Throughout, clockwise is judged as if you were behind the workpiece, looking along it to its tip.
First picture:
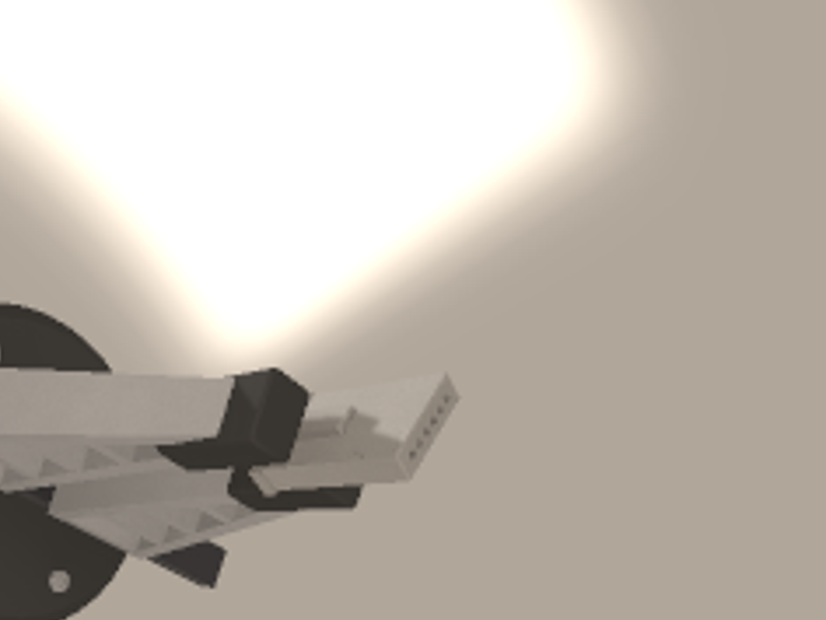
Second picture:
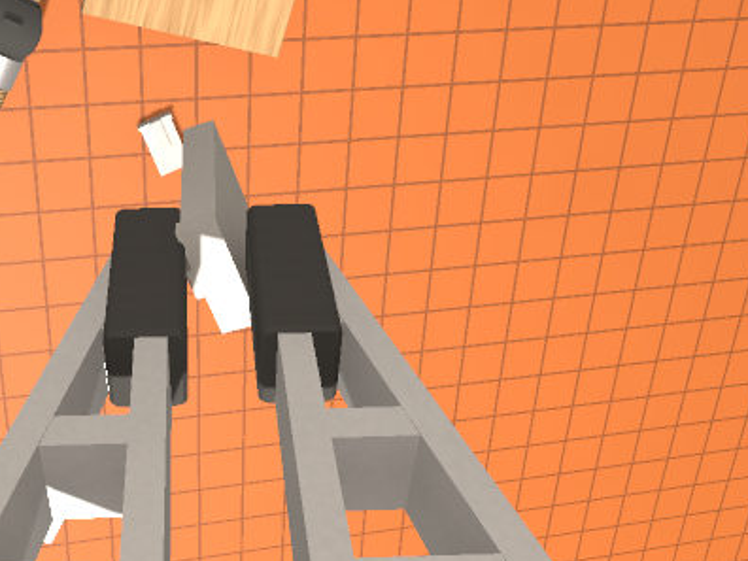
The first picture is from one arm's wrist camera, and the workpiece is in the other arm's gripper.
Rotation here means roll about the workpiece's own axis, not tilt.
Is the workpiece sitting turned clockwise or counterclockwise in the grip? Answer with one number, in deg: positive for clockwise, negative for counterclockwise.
-18.9
